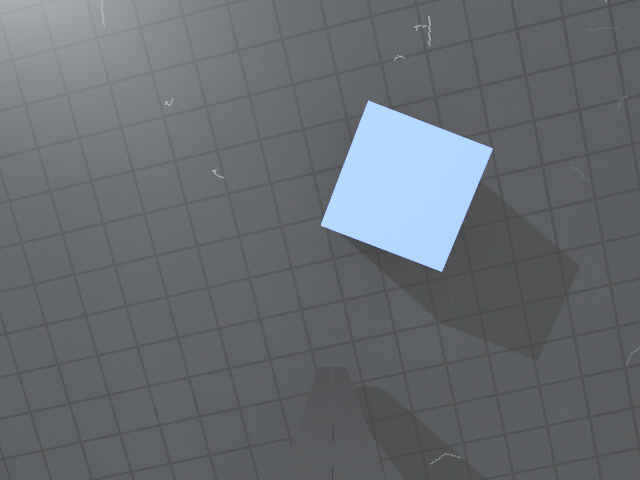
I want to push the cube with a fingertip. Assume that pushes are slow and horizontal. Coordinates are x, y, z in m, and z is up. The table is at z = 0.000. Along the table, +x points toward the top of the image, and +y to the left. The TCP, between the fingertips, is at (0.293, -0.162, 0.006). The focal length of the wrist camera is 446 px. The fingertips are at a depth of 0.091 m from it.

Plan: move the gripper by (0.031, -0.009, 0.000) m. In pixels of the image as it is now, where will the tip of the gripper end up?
(378, 225)

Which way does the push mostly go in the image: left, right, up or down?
up

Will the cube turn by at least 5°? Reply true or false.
false

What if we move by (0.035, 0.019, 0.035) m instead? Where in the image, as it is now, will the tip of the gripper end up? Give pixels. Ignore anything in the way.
(178, 211)
